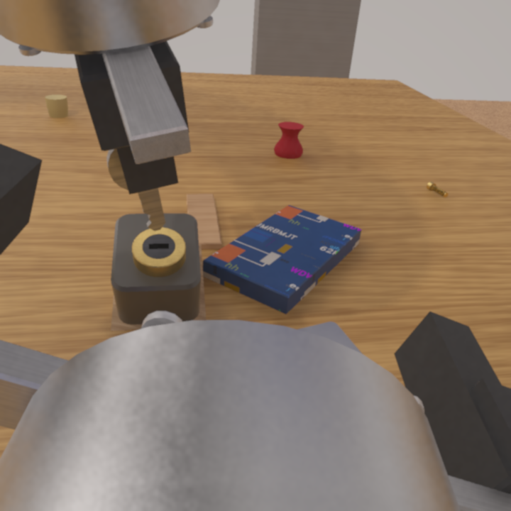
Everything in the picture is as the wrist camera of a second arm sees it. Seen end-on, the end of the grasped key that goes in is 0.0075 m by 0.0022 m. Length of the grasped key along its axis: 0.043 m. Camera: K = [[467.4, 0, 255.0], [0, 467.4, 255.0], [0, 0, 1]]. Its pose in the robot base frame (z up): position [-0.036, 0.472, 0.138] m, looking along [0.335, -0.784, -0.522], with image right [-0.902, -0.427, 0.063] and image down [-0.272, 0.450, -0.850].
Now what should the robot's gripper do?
Tilt the grasped key's tail end 6.4 deg to the right and 4.0 deg nearer to the camera, pivoting on its tip. Twist it 12.5 deg clockwise, as seen from its tail end. Then push it straight in.
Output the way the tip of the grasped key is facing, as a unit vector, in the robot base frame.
[0.06, -0.29, -0.96]
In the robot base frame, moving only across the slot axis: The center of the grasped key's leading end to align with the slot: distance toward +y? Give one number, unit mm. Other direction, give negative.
0
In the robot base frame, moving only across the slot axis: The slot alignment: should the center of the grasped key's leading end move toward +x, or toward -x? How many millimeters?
0 mm
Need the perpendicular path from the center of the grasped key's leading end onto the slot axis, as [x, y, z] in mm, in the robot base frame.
[-0.3, 0.0, 0.0]
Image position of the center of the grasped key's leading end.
x=156, y=228
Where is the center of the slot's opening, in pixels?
x=158, y=246
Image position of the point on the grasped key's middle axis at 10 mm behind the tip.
x=152, y=209
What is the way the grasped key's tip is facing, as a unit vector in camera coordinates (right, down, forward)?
[0.01, 0.67, 0.75]
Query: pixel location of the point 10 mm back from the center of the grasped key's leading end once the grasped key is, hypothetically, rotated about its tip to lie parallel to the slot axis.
x=155, y=210
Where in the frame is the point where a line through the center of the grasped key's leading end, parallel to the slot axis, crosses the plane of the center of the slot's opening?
x=158, y=246
